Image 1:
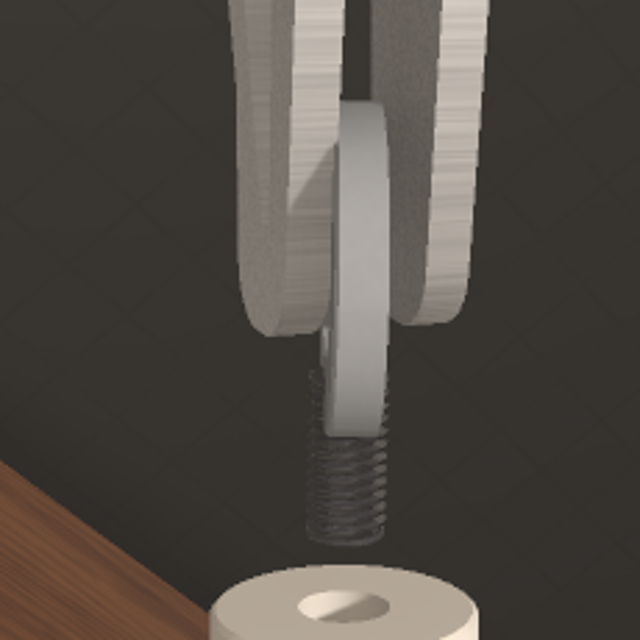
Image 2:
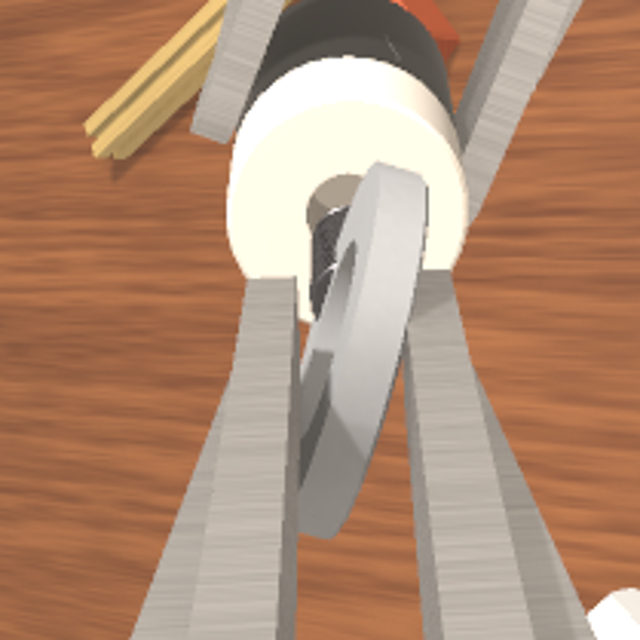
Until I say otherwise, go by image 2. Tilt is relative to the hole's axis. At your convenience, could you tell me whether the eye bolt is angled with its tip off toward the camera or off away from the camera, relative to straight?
Away
